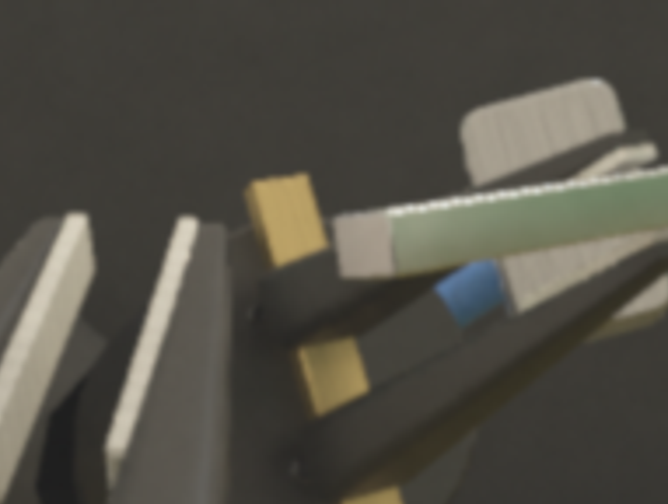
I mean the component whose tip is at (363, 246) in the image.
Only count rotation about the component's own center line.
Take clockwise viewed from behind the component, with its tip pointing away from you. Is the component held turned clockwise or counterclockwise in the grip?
counterclockwise
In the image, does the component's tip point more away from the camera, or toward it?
toward
